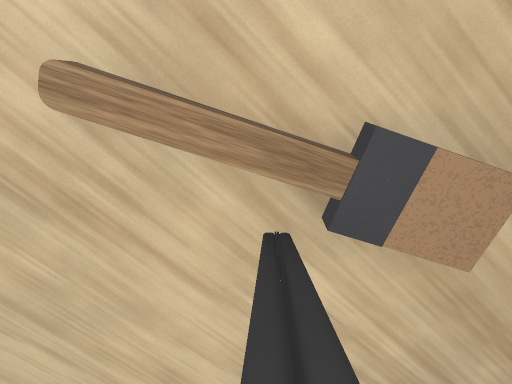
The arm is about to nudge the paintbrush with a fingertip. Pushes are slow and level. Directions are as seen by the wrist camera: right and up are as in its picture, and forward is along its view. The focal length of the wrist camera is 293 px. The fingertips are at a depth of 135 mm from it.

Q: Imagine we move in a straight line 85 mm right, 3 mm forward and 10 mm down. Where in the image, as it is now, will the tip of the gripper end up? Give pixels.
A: (455, 262)

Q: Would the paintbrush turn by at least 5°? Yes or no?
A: No
